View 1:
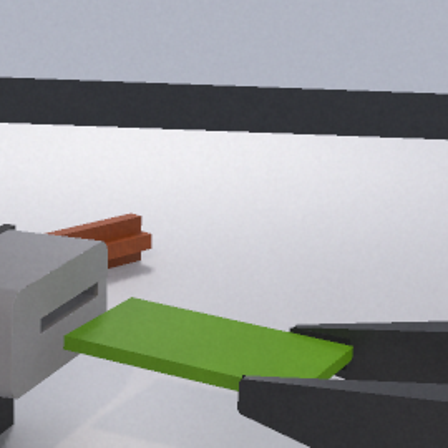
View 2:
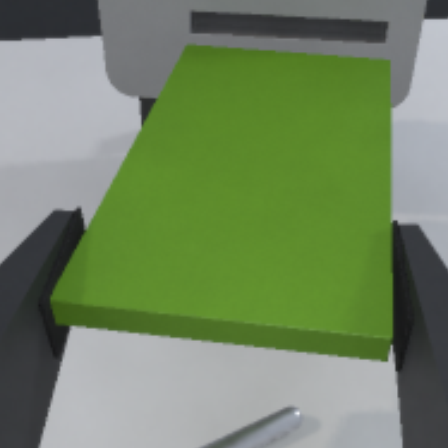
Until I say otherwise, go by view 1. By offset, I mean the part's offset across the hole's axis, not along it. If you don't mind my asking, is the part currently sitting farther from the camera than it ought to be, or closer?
farther
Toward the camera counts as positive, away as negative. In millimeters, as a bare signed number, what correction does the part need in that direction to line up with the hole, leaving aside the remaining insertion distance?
1.5
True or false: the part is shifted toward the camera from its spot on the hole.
False
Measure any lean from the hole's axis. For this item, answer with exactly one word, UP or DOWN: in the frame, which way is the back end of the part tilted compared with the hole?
DOWN
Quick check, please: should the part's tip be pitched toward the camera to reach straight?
Yes
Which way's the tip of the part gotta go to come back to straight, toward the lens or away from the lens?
Toward
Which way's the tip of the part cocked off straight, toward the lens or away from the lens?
Away
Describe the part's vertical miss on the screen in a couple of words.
Too far down
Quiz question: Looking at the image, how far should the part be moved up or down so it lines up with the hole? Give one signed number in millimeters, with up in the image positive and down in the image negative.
+4.3 mm
